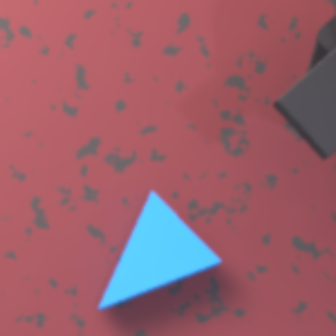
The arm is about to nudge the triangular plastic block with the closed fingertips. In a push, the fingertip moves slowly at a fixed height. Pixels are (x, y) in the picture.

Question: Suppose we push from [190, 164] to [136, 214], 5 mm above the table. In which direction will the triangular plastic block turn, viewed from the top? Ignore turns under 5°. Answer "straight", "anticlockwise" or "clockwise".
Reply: anticlockwise
